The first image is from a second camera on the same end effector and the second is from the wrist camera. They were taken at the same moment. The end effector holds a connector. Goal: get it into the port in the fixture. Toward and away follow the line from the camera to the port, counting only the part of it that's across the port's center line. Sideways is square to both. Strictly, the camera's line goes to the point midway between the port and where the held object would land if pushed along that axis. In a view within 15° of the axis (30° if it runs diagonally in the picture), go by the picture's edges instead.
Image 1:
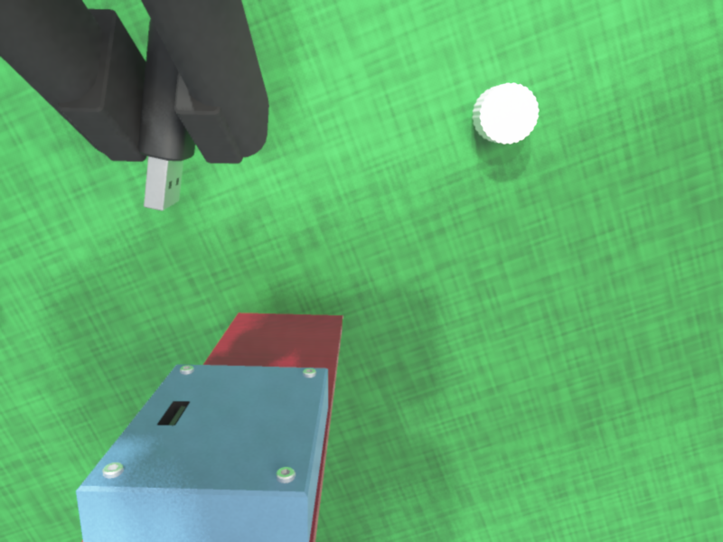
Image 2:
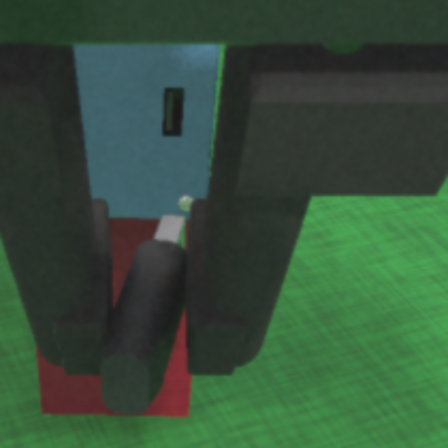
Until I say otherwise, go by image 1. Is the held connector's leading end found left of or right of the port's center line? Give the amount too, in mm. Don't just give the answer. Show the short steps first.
Leading end at [162, 204], port at [174, 412]
Gap along the axis ≈ 56.3 mm
Pushed straight in, it lands at [178, 411]
Its miss has a component of 4.5 px right
Scale that way ≈ 3.96 px/mm
Offset = 4.5 / 3.96 = 1.1 mm
Answer: right, 1.1 mm
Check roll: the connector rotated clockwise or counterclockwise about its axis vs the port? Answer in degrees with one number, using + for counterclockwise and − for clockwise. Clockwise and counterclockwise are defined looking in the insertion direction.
2
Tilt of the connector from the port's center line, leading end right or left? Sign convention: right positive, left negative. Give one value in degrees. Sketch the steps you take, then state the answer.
Leading end at [162, 204]
30 mm back along its center line: [175, 75]
If it were straight, that would be at [151, 72]
The difference has a component of 23.4 px right
At about 4.74 px/mm, that's 23.4 / 4.74 = 4.9 mm
Its back end leans asin(4.9 / 30) = 9° that way, so its leading end points left
Answer: -9
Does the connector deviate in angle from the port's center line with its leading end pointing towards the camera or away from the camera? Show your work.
If it were straight, the connector would be seen about 82° from end-on
It's seen about 76° from end-on
Its back end leans 82 - 76 = 6° towards the camera, so its leading end points away from the camera
Answer: away
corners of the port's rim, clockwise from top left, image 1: [173, 400], [190, 401], [175, 425], [156, 425]
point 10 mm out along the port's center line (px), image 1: [171, 379]
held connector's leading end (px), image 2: [173, 242]
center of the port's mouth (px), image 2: [173, 112]
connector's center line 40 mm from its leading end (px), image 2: [131, 365]
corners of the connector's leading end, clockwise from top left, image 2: [162, 214], [185, 216], [183, 269], [161, 267]
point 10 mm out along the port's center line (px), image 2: [173, 131]
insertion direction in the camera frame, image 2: [0.00, -0.70, 0.71]
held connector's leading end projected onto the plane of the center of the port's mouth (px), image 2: [168, 114]
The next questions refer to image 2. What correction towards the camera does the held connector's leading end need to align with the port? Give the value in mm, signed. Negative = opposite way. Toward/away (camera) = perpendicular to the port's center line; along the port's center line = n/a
0.4
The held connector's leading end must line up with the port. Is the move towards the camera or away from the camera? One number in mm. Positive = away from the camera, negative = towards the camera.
-0.4
